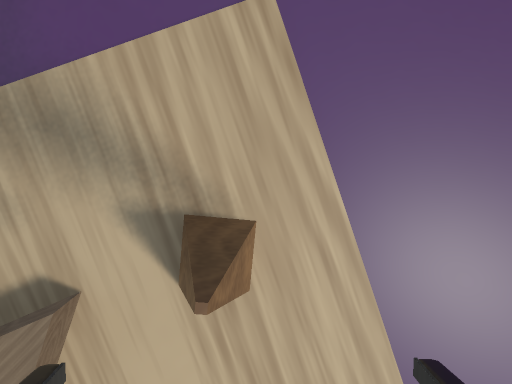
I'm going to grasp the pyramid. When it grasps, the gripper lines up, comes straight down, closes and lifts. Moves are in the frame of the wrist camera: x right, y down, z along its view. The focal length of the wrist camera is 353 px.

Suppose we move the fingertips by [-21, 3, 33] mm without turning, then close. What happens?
The fingers miss it, and close on air.
